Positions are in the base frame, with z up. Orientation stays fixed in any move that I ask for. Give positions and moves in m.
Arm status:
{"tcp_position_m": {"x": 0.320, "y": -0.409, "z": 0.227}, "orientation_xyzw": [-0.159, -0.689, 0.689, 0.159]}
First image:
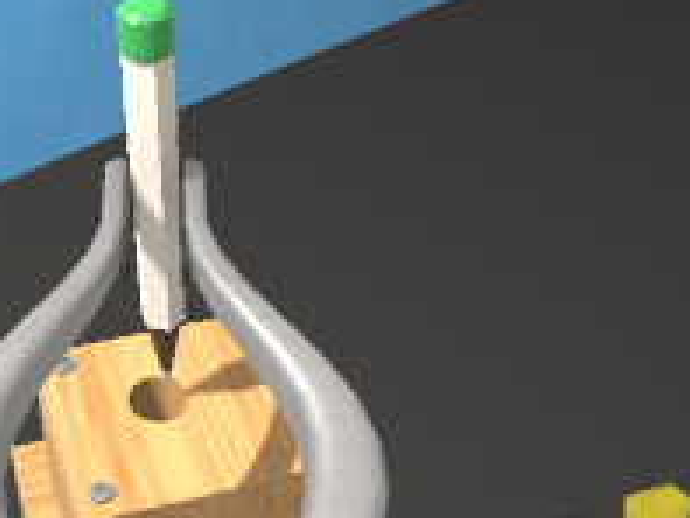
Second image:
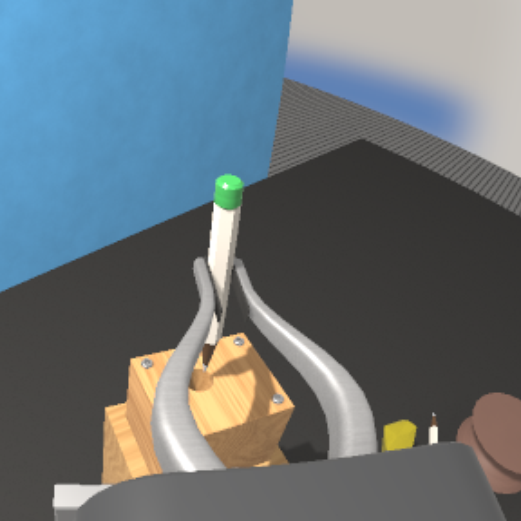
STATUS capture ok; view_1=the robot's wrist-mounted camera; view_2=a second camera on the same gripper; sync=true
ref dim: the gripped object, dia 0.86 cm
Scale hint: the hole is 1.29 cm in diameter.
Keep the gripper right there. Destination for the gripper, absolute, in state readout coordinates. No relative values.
{"x": 0.320, "y": -0.409, "z": 0.227}
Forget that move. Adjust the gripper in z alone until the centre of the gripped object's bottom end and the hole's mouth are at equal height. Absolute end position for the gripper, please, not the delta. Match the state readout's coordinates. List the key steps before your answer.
Now at {"x": 0.320, "y": -0.409, "z": 0.227}
Move by {"x": 0.000, "y": 0.000, "z": -0.005}
x: 0.320 + 0.000 = 0.320
y: -0.409 + 0.000 = -0.409
z: 0.227 - 0.005 = 0.222
So: {"x": 0.320, "y": -0.409, "z": 0.222}
